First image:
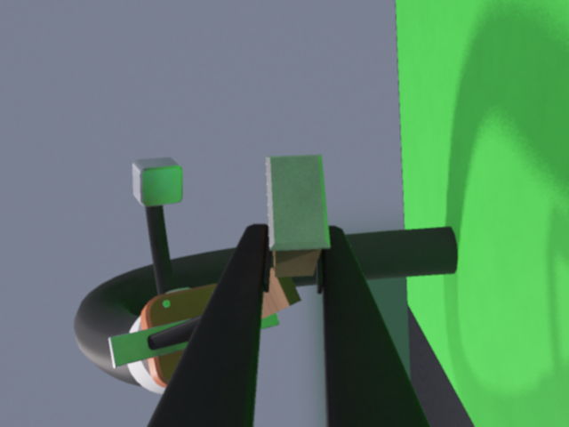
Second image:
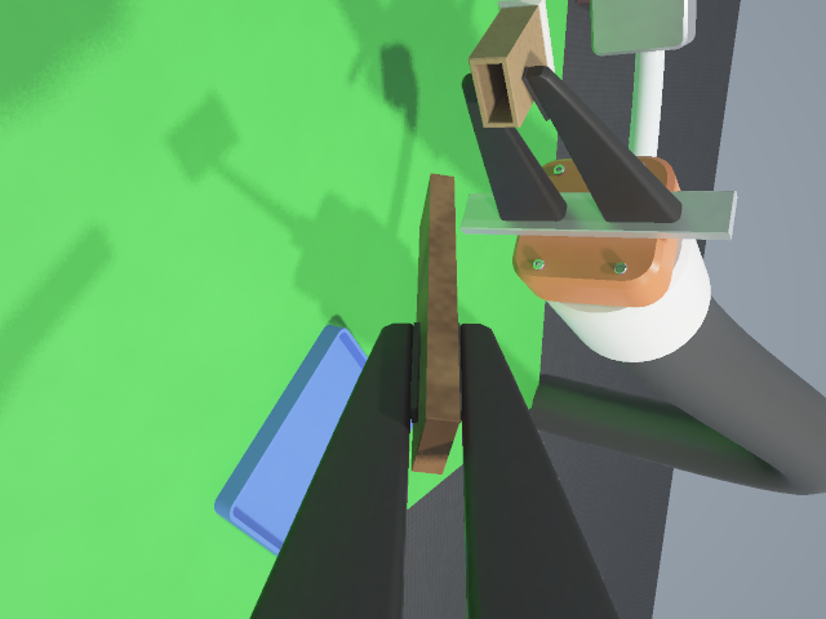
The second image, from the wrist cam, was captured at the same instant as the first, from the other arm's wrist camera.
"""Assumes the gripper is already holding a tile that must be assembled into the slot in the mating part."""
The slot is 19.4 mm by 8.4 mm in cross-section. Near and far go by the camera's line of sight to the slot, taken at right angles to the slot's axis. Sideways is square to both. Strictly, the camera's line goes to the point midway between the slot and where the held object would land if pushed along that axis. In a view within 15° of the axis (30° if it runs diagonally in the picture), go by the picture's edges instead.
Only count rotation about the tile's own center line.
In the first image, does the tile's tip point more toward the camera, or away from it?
toward

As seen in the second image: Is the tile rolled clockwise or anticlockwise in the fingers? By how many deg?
9.9 degrees clockwise

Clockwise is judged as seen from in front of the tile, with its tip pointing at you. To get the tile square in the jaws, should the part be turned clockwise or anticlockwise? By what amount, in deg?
9.9 degrees clockwise

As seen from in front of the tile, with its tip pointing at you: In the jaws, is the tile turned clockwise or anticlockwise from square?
anticlockwise
